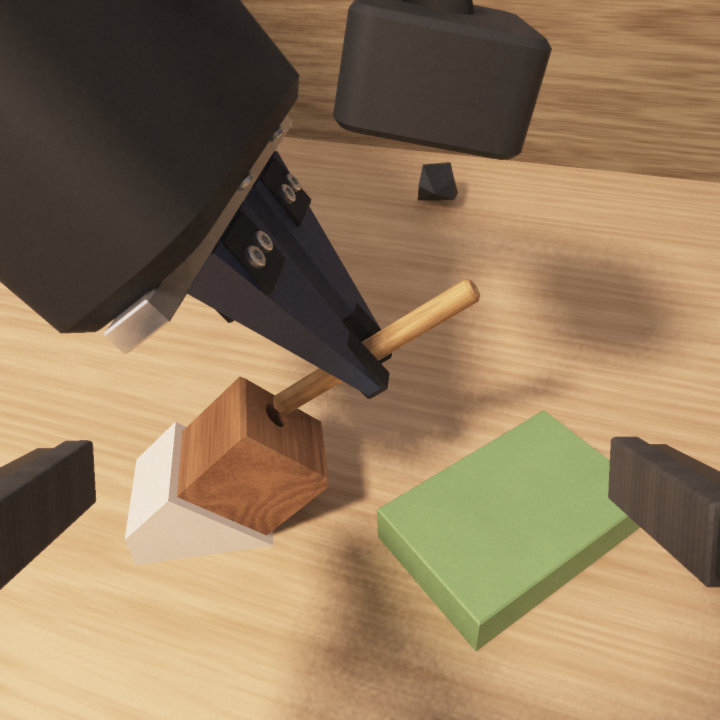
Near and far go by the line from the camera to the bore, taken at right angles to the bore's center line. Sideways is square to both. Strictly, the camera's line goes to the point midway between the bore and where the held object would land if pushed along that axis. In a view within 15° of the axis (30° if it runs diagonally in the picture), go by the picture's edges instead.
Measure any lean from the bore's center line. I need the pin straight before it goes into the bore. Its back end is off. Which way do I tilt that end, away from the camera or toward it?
Away from the camera.

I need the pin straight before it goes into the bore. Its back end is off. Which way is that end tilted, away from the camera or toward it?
Toward the camera.

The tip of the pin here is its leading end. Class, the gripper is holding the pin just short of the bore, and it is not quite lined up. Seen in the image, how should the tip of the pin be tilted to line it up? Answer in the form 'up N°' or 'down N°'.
down 9°

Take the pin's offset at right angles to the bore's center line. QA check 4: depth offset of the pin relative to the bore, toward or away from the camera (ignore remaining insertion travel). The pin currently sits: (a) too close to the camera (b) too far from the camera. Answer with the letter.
b

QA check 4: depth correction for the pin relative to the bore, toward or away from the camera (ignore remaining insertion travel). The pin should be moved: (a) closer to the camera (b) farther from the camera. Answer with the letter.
a

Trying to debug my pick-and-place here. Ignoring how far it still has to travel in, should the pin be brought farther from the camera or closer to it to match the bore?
Closer

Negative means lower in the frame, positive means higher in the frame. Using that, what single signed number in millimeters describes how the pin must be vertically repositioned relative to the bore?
-1.8 mm

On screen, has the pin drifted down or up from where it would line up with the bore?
Up
